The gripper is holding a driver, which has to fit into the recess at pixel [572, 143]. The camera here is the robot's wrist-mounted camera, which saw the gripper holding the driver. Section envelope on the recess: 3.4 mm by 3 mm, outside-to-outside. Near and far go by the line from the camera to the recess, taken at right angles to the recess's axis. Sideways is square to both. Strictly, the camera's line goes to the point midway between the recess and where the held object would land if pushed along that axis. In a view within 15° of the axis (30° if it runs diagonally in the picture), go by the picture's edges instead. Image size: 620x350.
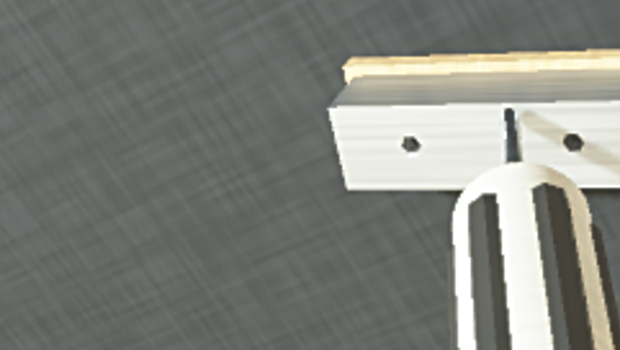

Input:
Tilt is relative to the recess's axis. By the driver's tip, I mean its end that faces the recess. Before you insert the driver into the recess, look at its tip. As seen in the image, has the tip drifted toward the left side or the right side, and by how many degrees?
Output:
The left side, 16 degrees
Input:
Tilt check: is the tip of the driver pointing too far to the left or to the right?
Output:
left
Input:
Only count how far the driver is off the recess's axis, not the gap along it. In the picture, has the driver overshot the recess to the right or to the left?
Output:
It has overshot to the left.
